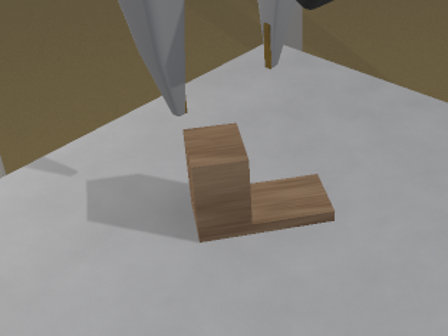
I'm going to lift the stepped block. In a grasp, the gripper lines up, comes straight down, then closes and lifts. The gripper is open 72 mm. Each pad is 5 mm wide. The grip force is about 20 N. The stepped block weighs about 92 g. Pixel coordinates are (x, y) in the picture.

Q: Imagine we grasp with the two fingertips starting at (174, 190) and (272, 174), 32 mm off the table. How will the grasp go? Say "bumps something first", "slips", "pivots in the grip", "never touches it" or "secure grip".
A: secure grip
